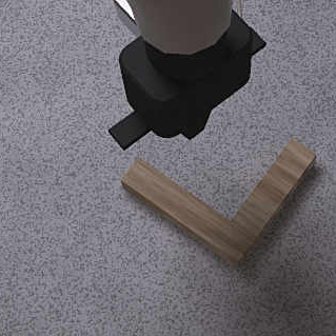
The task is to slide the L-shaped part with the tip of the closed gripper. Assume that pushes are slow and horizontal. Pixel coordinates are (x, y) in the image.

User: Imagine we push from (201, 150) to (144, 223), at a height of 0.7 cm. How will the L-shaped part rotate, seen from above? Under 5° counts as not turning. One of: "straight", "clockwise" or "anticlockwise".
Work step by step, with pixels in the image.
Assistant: In the image, it goes mostly down.
The center of mass is at (224, 203).
The push's line passes left of the center of mass.
Pushing down, left of the center of mass, turns it counterclockwise.
Answer: anticlockwise
